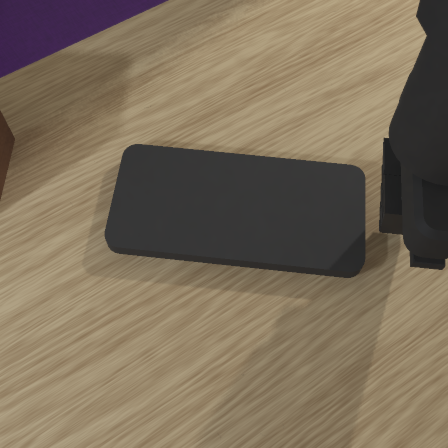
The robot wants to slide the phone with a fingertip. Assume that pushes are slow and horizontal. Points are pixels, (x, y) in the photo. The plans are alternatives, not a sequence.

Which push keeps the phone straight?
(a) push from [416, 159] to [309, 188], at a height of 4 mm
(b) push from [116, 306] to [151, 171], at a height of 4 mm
(a)
